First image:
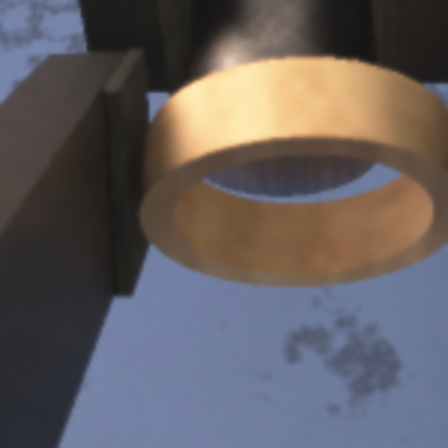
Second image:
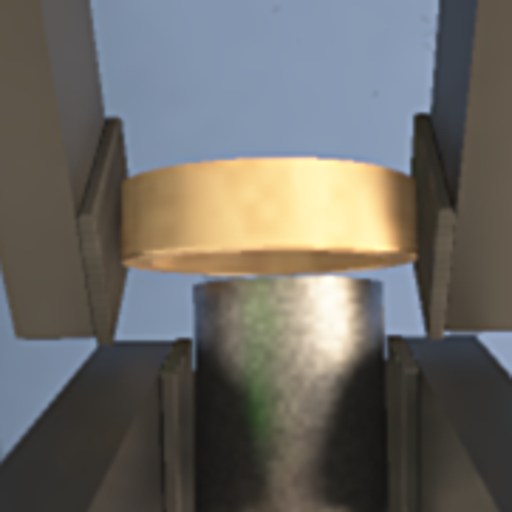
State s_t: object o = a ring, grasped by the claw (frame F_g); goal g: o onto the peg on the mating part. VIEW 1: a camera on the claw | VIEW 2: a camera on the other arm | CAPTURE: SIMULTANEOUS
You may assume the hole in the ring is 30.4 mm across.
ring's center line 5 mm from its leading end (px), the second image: [269, 225]
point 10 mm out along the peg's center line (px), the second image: [287, 211]
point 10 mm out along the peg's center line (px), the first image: [285, 221]
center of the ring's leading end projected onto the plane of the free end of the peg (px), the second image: [270, 282]
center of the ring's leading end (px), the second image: [270, 263]
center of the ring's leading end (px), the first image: [301, 145]

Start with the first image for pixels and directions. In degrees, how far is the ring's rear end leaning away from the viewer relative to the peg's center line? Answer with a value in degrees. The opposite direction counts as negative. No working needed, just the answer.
0
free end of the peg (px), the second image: [288, 284]
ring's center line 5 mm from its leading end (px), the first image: [302, 181]
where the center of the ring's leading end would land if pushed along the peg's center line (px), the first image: [301, 127]

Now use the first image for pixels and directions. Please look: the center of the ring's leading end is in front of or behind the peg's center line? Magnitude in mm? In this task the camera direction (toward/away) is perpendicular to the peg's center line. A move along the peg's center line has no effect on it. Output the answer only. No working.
in front, 5 mm

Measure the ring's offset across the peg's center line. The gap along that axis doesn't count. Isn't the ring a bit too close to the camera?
Yes
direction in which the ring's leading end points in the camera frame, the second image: [0.02, 0.99, -0.13]
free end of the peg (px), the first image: [284, 149]
